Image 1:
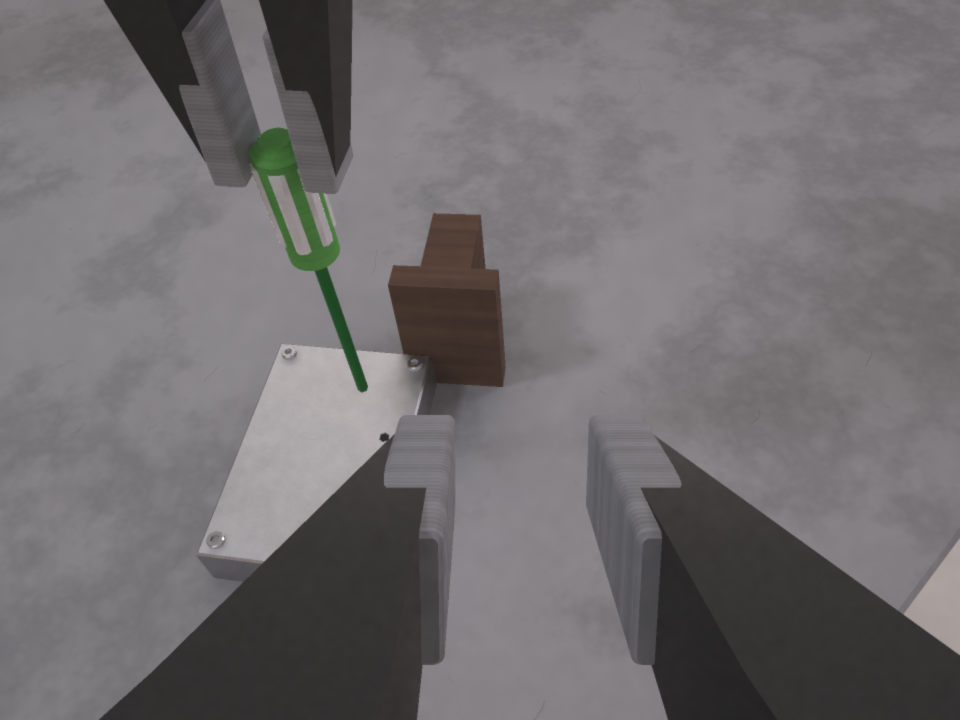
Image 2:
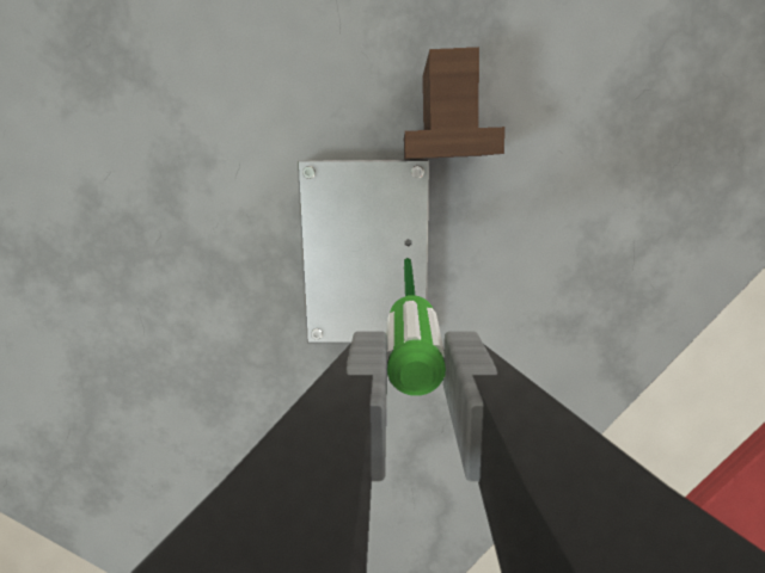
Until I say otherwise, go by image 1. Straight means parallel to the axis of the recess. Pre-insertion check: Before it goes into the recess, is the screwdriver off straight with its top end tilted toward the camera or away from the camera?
Its top end is tilted 3° toward the camera.
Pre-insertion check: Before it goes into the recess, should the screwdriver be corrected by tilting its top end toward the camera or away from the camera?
Its top end should be tilted 3° away from the camera.
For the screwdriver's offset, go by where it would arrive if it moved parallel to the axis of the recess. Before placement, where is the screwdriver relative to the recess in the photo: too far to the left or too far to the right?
It's too far to the left.
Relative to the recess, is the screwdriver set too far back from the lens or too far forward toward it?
Too far forward toward the lens, 2 mm.
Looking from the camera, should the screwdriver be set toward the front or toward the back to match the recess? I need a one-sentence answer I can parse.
It should be set toward the back.
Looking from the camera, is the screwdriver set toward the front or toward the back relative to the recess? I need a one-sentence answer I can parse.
It is set toward the front.
